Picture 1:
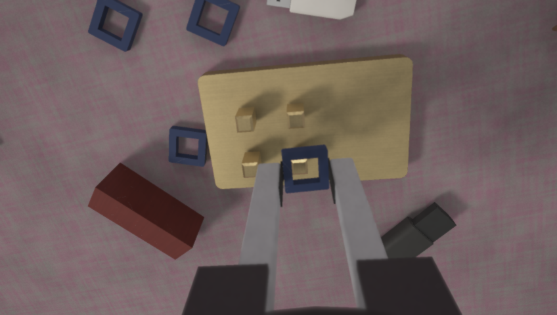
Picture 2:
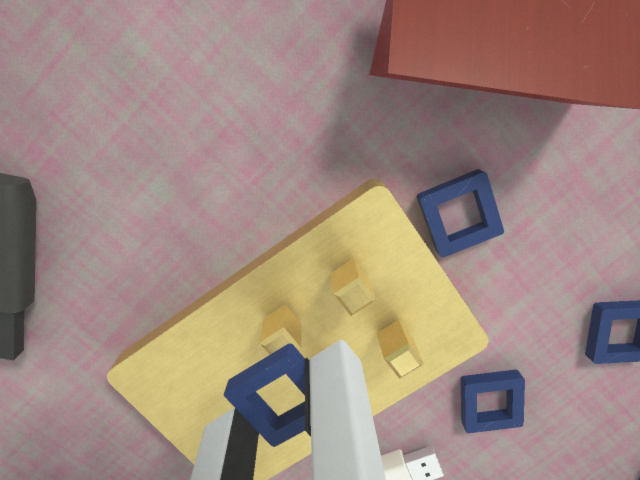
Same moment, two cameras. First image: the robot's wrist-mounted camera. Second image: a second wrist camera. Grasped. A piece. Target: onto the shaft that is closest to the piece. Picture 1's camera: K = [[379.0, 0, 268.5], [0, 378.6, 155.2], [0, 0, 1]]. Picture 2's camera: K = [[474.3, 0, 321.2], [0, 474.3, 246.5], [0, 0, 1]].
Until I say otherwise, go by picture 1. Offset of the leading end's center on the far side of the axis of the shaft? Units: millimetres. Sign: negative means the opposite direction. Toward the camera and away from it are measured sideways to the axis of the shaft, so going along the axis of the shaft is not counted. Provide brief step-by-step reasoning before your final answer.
Picture 1: leading end at [304, 166], shaft at [299, 168]
Picture 2: leading end at [282, 389], shaft at [280, 347]
Let g be the gap along the axis, d the offset away from picture 1's camera, and s the offset to the right in picture 1
s ≈ 2.7 mm
In picture 1 it looks -0.6 mm out along the axis: 0.43 g + 0.9 d - 0.01 s = -0.6
In picture 2 it looks 10.9 mm out along the axis: 0.52 g - 0.66 d + 0.55 s = 10.9
Solving: g = 10.8 mm, d = -5.8 mm
Answer: -5.8

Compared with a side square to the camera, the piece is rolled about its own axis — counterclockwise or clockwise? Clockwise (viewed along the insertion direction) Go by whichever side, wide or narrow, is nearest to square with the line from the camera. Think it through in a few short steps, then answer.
Across its leading end, its midline runs from [282, 168] to [326, 164]
Square to the camera, that would run from [283, 172] to [326, 161]
So it's rolled about 10° clockwise
Answer: Clockwise

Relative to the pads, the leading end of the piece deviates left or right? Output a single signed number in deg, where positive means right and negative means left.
-5
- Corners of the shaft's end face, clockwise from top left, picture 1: [293, 162], [305, 162], [305, 173], [293, 173]
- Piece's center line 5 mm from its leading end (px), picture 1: [305, 170]
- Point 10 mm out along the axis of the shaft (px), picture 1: [299, 176]
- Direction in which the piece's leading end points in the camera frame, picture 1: [-0.02, -0.40, 0.92]
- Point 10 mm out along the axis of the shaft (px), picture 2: [278, 367]
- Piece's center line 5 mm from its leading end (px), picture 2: [280, 401]
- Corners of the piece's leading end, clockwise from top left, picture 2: [226, 380], [291, 341], [338, 397], [275, 432]
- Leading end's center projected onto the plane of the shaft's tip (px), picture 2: [284, 366]
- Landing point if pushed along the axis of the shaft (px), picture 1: [304, 157]

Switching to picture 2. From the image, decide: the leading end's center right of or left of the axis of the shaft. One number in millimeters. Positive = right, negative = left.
1.6

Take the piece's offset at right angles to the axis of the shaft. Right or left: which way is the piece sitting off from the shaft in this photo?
right

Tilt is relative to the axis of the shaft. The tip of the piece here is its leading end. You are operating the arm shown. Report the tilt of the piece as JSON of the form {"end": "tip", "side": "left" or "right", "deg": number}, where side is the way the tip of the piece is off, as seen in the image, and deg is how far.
{"end": "tip", "side": "right", "deg": 4}

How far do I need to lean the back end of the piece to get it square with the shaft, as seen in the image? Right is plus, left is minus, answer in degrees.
4°
